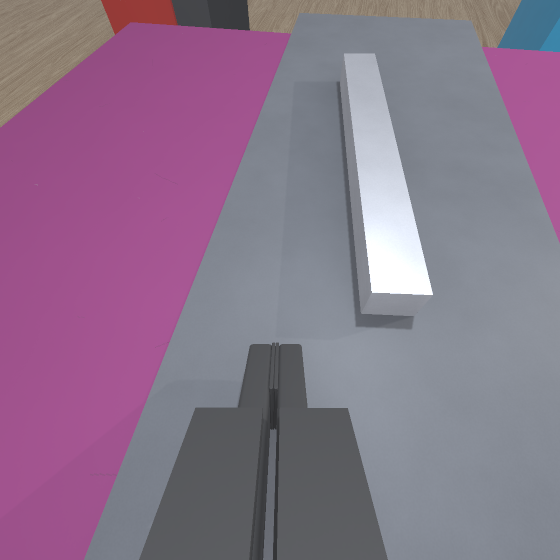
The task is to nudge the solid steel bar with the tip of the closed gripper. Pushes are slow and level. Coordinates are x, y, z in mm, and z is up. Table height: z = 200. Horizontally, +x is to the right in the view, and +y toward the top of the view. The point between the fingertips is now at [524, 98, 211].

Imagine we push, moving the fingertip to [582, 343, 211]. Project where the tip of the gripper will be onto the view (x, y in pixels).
[344, 83]

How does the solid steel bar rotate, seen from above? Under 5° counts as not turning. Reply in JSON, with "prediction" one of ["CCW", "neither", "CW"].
{"prediction": "neither"}
